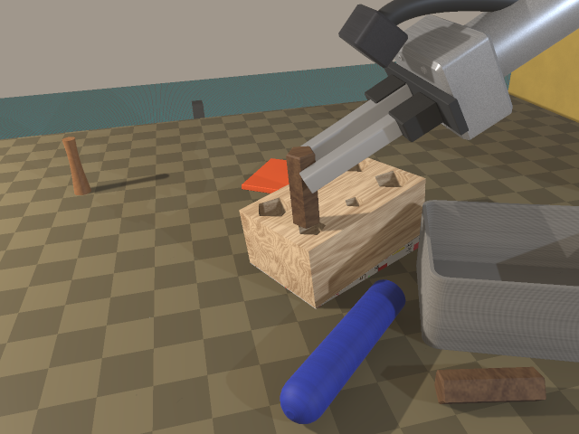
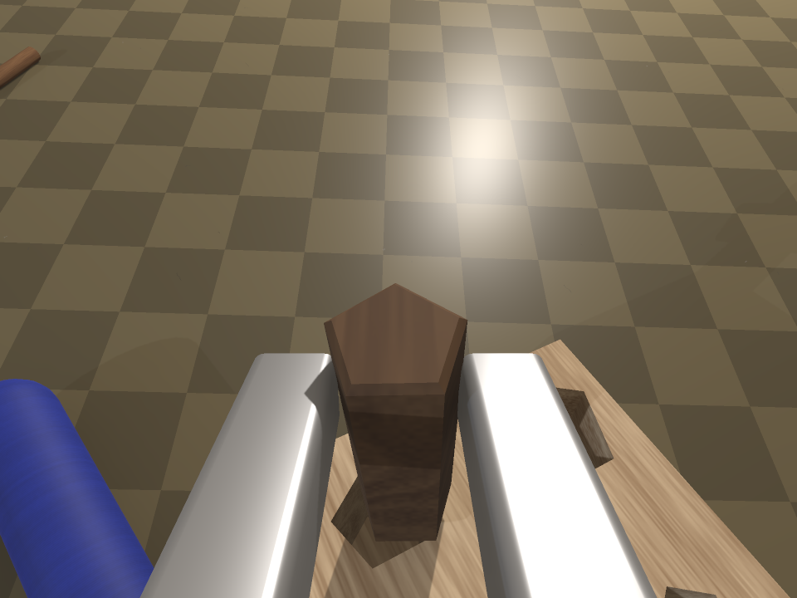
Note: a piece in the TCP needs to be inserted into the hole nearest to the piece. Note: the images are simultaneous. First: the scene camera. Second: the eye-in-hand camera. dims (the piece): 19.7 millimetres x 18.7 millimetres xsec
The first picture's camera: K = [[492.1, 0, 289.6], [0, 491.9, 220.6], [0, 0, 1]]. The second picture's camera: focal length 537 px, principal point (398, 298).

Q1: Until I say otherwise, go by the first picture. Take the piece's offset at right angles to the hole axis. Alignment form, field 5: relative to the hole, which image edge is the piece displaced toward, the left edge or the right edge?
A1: Left edge
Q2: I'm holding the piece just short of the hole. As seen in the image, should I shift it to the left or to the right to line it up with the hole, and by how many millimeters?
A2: To the right, 2.6 mm
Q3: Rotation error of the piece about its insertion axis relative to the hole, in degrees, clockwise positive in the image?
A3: +27
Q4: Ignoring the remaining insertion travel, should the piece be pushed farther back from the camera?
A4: No.
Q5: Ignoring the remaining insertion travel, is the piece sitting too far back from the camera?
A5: Yes.
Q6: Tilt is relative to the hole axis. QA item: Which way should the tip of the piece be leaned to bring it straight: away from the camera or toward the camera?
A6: The tip should be leaned 2° toward the camera.
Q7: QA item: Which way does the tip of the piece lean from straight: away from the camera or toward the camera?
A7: The tip leans 2° away from the camera.
